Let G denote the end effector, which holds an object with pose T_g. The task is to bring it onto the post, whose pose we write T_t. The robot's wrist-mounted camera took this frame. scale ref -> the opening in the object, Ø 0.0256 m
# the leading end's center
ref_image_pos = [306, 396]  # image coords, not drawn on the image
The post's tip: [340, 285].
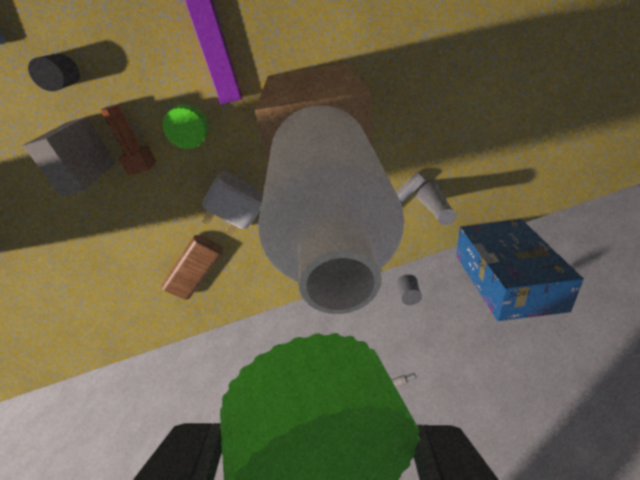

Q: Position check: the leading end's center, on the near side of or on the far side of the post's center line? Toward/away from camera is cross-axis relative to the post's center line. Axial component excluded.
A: near side
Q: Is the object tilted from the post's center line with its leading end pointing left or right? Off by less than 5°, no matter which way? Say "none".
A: left
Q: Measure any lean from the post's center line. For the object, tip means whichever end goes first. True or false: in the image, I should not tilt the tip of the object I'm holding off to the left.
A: True
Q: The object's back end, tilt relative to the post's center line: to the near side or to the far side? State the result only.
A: near side
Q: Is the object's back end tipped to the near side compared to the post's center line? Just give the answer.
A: yes
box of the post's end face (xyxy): [300, 253, 380, 314]
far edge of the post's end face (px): [342, 313]
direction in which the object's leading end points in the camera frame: [-0.29, -0.47, 0.83]
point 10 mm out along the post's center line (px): [344, 309]
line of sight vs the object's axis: 55°
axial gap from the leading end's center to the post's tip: 4.04 cm
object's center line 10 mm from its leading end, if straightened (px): [307, 453]
